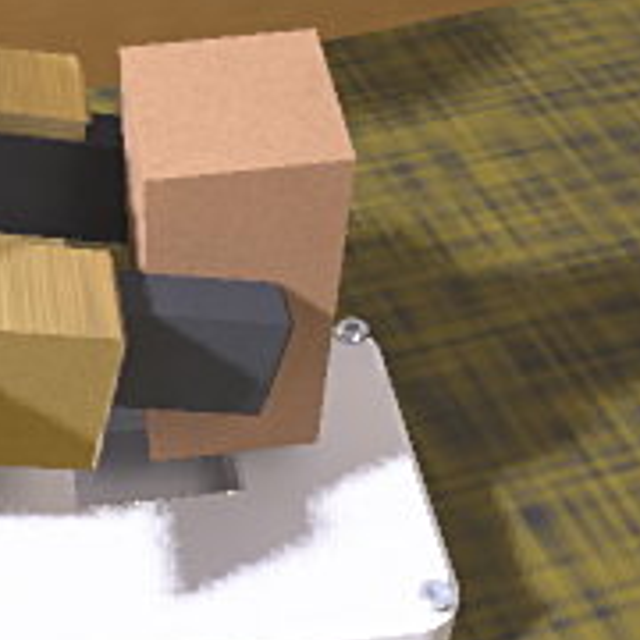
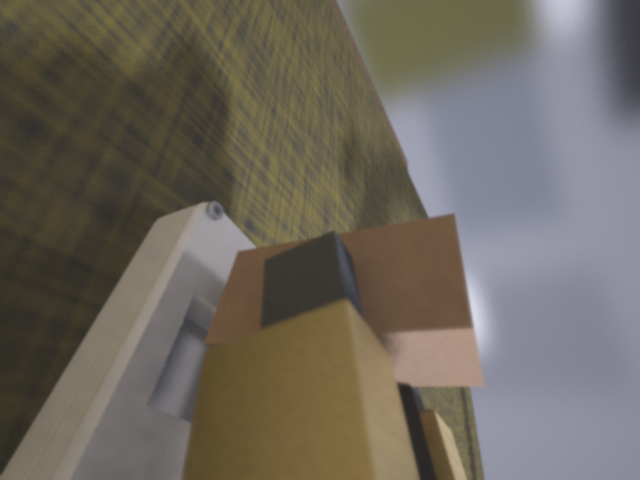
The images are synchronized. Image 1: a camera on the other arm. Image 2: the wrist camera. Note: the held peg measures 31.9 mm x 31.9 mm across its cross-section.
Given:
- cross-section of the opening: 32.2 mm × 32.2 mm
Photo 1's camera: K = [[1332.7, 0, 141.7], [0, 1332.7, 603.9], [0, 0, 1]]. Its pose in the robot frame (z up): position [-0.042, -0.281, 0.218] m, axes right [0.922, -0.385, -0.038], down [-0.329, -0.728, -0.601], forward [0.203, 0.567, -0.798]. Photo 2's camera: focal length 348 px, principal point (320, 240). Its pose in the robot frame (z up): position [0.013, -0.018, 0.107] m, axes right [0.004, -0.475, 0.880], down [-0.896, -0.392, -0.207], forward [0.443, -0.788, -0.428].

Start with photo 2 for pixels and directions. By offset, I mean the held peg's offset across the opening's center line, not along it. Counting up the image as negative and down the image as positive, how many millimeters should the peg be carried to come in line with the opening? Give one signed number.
+13.4 mm

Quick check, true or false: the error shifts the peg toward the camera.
False

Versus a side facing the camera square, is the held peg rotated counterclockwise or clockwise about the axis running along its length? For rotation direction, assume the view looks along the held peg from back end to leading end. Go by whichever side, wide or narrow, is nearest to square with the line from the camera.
Clockwise

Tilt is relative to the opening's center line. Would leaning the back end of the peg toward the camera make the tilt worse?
No

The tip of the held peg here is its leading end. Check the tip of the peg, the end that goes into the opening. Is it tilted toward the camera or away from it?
Toward the camera

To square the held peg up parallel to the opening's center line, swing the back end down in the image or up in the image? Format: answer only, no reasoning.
Up

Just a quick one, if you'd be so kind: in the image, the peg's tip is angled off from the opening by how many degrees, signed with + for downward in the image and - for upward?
-2°

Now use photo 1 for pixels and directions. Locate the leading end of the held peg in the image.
(222, 389)

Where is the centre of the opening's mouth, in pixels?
(149, 437)

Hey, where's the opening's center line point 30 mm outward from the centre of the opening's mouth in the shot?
(143, 323)

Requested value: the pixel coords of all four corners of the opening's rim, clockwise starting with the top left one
(63, 390), (216, 373), (240, 486), (77, 505)

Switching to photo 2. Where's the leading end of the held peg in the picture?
(250, 319)

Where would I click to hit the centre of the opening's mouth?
(212, 366)

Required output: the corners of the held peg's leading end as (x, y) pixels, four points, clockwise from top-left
(237, 251), (282, 301), (262, 386), (203, 343)

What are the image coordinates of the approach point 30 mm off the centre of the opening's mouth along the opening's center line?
(293, 361)

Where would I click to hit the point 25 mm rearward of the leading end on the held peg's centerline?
(320, 313)

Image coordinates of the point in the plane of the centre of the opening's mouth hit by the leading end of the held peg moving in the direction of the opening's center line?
(225, 322)

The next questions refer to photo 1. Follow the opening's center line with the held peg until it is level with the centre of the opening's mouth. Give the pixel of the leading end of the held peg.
(221, 426)
